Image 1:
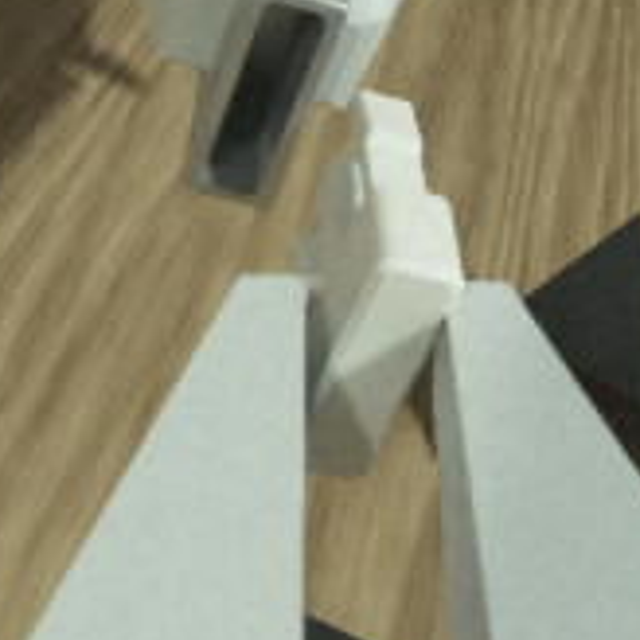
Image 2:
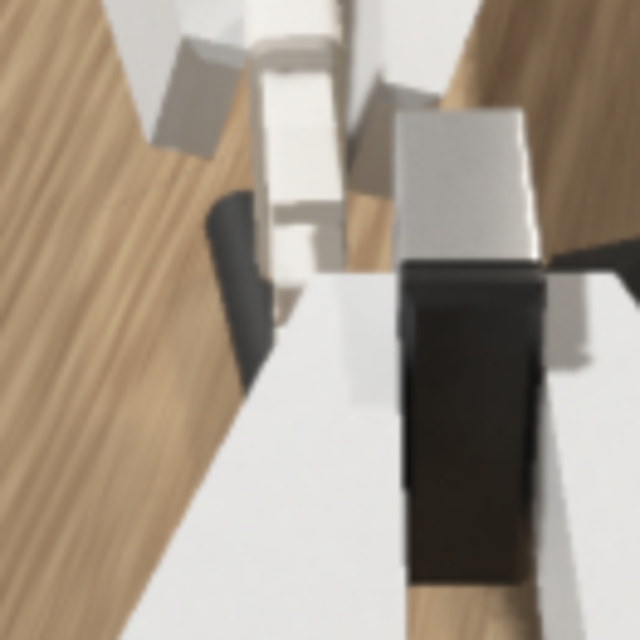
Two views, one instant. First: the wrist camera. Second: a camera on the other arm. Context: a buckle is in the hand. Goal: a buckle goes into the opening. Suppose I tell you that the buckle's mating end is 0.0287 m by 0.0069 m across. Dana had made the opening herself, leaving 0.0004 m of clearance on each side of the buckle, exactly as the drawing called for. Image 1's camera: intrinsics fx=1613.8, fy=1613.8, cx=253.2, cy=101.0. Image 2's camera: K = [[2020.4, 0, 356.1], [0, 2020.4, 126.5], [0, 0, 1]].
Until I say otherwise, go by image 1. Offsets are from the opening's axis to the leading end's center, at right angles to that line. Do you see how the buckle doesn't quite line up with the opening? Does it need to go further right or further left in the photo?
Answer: It needs to go further left.
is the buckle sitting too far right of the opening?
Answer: yes
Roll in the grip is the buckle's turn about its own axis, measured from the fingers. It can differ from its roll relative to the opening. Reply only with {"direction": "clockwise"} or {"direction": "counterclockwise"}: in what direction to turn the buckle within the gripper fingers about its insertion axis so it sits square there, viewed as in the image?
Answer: {"direction": "counterclockwise"}
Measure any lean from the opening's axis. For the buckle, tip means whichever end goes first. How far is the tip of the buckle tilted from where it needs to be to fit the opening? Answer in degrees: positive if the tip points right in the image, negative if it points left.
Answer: -5°
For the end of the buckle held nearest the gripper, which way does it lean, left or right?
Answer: right
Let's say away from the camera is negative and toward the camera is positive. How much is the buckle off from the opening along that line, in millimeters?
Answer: -9.8 mm
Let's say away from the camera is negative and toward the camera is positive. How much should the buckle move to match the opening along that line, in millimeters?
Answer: +9.8 mm
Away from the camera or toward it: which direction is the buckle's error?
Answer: Away from the camera.
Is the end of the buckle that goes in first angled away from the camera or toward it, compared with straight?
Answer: away
